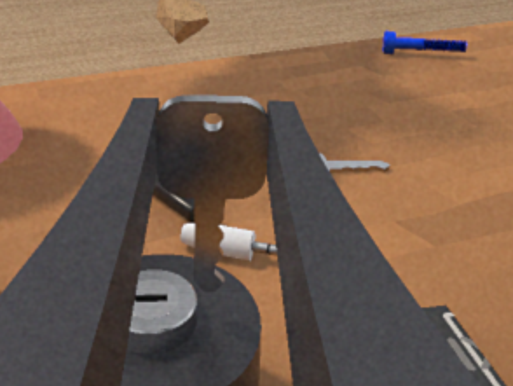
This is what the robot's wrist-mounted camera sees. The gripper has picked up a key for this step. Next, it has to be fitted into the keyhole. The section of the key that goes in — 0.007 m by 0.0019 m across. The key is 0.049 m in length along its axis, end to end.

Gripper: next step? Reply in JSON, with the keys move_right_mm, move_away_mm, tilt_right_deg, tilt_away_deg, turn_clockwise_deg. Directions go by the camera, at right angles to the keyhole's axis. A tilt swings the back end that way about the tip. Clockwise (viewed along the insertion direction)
{"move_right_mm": -13.5, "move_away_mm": -0.6, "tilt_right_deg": -1, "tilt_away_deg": 2, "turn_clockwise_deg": -3}
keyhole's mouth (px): [151, 298]
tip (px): [209, 289]
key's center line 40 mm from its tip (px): [212, 138]
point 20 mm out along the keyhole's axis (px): [147, 226]
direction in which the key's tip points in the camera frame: [0.00, 0.91, 0.41]
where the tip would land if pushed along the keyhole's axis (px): [209, 294]
